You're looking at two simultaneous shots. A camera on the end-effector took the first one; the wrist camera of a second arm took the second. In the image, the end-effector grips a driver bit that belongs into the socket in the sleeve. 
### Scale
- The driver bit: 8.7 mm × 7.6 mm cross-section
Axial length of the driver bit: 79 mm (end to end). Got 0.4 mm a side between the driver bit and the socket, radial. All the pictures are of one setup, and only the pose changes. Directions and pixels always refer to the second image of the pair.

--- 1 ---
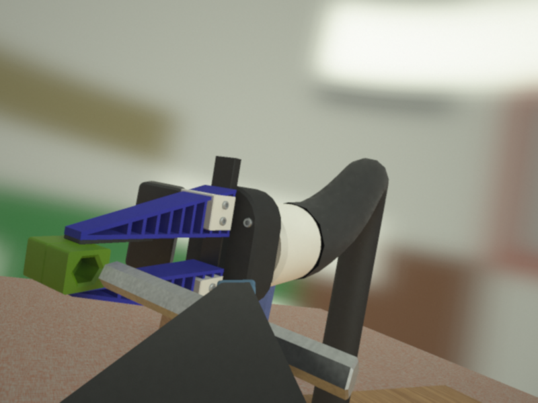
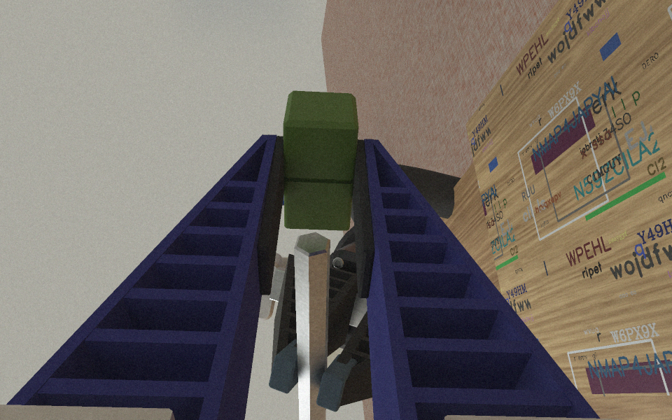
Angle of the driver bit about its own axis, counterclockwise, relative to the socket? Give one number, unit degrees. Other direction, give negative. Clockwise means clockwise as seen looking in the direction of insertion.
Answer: +9
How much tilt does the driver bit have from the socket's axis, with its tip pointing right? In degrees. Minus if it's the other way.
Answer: -2
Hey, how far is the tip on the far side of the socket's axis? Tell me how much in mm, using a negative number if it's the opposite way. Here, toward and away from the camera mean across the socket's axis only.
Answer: -1.7
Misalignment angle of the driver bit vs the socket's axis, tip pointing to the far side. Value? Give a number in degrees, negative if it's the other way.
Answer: 0
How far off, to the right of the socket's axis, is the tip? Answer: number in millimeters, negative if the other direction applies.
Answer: -0.9
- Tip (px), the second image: [312, 242]
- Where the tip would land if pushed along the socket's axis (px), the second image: [313, 212]
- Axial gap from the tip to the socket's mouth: 8.3 mm

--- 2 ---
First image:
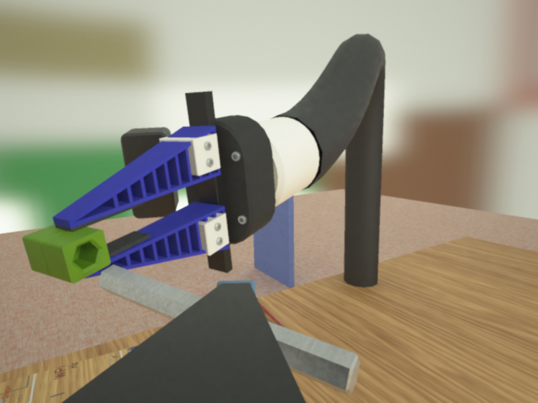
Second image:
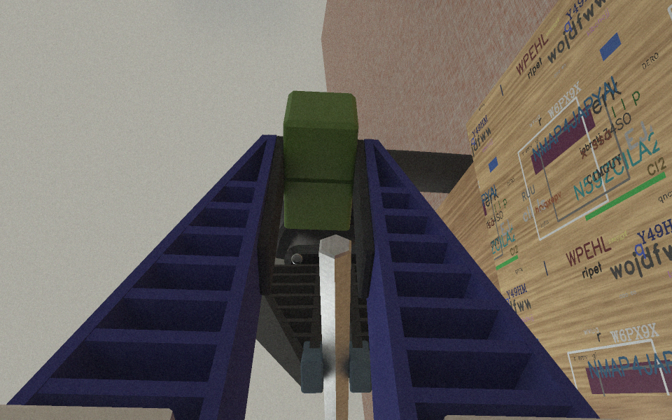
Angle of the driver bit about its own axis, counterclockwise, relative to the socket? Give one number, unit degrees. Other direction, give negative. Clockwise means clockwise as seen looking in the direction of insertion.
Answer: +3
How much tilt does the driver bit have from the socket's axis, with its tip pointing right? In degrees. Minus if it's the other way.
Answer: -3
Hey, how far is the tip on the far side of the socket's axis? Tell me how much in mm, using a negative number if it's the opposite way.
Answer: +2.3
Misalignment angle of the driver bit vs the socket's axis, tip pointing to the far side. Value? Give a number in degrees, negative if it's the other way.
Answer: -2
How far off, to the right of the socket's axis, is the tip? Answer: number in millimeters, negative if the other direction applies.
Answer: +4.4
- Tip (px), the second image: [335, 244]
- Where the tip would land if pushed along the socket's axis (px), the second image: [338, 203]
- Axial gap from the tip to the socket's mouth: 12.1 mm

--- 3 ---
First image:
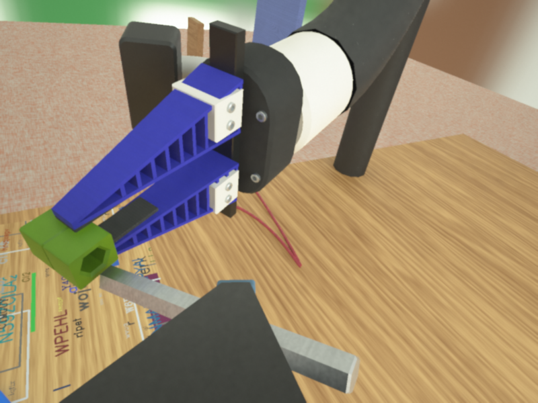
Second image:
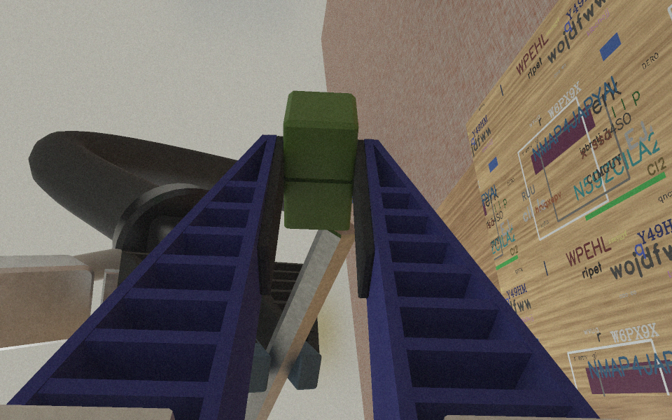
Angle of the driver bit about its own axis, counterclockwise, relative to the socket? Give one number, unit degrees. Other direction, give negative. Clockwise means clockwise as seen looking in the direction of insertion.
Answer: -2
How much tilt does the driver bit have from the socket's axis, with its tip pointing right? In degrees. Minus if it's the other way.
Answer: +18
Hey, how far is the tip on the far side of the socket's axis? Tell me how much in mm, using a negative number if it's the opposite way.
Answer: 0.0
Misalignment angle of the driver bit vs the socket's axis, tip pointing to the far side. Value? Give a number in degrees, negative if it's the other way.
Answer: +4
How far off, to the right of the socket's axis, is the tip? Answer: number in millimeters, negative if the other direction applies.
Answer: +5.2
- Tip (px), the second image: [340, 225]
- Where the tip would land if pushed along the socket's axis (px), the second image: [341, 209]
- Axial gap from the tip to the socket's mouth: 4.3 mm

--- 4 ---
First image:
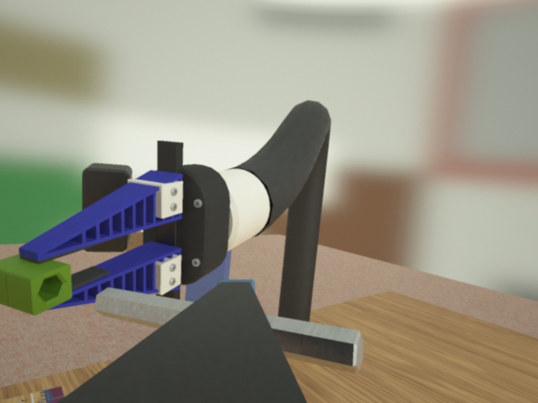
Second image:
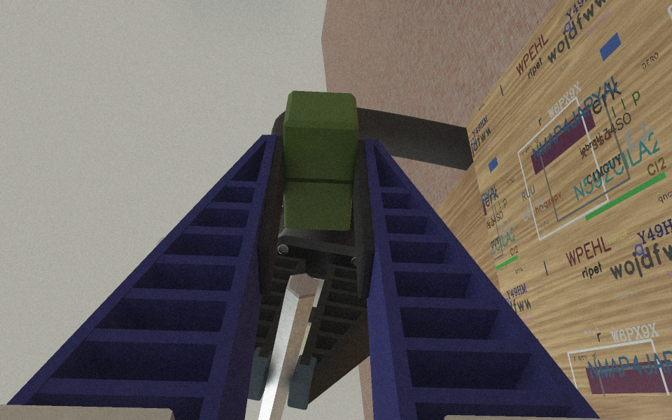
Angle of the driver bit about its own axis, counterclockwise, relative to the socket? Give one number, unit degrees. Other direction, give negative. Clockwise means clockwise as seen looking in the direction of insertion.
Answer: +10
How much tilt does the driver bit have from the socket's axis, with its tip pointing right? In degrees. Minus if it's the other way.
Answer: +8
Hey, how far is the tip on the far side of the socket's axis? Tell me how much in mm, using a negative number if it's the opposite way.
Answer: +2.7
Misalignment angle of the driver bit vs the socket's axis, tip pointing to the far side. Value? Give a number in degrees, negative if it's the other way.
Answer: -6
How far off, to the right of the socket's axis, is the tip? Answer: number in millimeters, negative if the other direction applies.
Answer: -3.0
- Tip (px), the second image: [302, 284]
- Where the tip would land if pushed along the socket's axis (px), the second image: [304, 200]
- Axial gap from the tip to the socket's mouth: 26.0 mm

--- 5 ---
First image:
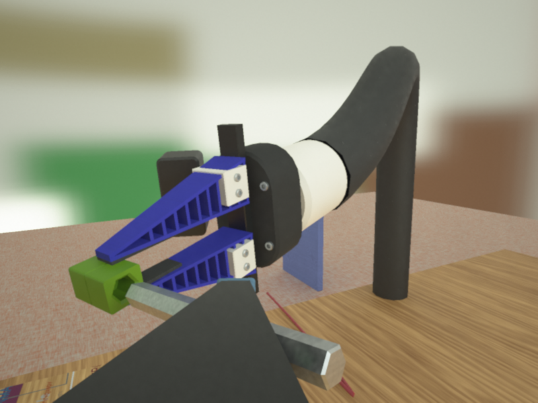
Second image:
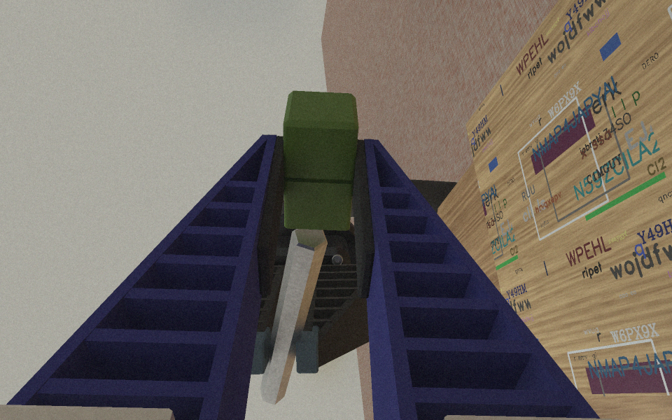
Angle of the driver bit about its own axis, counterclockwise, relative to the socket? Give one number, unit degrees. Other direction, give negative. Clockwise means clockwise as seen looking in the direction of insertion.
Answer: -17
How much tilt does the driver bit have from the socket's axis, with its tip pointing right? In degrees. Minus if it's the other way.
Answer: +8
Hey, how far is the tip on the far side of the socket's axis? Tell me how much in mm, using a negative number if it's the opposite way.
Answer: +1.7
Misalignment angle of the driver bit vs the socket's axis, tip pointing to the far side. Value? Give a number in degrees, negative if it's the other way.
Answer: -7
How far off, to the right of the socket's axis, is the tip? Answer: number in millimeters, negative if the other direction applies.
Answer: -1.5
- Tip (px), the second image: [310, 235]
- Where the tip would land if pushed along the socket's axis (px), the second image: [311, 203]
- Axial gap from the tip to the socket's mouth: 9.2 mm

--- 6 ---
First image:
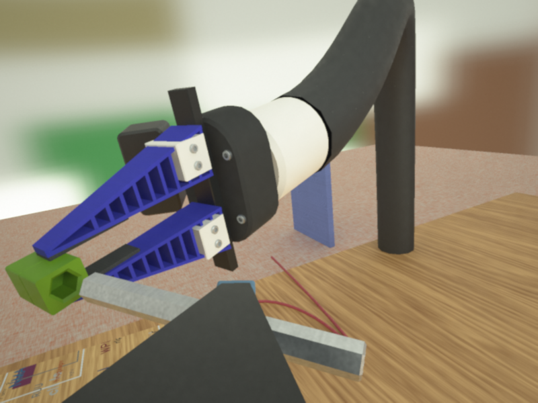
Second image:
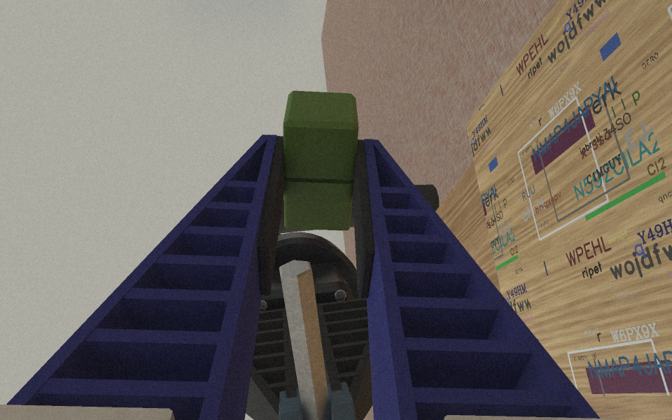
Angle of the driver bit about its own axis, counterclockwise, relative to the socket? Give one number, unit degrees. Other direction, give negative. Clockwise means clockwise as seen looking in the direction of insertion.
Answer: -10
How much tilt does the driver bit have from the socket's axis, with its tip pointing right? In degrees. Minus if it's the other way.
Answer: -8
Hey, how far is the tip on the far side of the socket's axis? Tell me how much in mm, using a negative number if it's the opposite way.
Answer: +0.2
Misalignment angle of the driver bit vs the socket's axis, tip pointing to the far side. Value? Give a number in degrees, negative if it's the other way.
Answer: +13
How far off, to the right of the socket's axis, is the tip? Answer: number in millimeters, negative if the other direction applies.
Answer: -4.9
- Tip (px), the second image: [295, 267]
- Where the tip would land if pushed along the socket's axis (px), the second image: [295, 207]
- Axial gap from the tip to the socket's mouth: 17.8 mm
